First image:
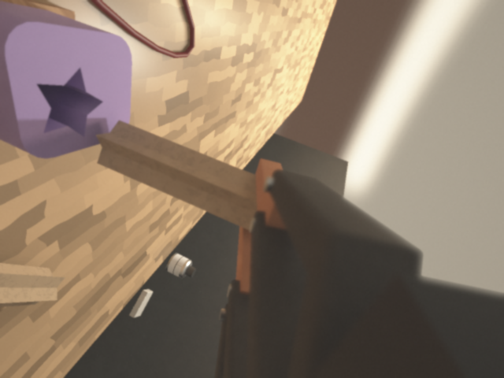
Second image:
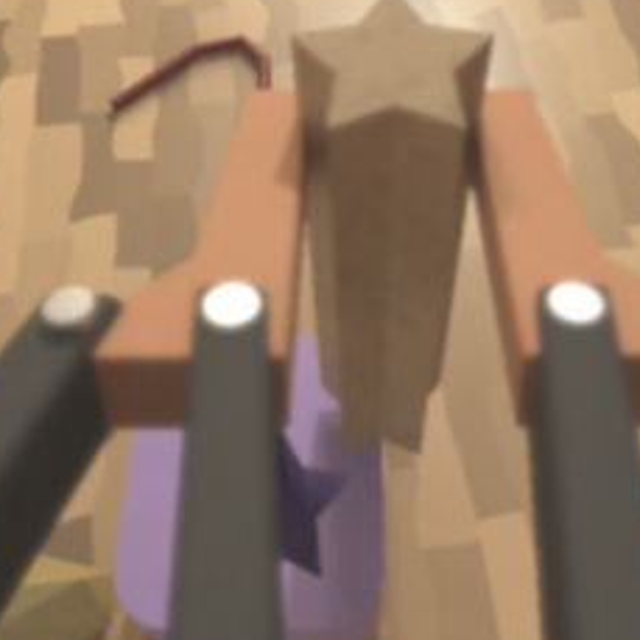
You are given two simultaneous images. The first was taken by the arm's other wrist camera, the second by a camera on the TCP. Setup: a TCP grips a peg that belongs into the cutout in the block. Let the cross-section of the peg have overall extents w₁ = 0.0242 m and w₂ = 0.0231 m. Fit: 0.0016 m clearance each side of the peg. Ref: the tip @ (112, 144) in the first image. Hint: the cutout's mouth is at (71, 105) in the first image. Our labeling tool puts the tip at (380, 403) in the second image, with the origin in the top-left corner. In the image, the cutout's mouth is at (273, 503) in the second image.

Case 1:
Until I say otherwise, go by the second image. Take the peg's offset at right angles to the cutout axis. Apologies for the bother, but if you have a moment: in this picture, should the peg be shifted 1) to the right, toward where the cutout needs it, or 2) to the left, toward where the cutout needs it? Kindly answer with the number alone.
2
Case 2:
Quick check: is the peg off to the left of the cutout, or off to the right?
It's off to the right.
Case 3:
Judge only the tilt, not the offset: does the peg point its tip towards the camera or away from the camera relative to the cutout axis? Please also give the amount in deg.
1° towards
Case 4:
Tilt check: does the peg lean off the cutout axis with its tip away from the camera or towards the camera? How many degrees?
1° towards
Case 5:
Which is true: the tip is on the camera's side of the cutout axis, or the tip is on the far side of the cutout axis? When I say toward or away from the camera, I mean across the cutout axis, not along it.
far side
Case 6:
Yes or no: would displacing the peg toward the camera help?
Yes
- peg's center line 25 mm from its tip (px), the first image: (154, 161)
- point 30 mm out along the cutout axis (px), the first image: (131, 131)
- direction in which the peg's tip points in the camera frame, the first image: [-0.91, -0.38, 0.15]
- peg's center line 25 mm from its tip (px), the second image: (382, 348)
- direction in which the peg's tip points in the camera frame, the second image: [0.00, 0.65, 0.76]
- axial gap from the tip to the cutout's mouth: 0.38 cm
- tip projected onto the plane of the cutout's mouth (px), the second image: (380, 410)
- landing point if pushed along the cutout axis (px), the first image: (107, 141)
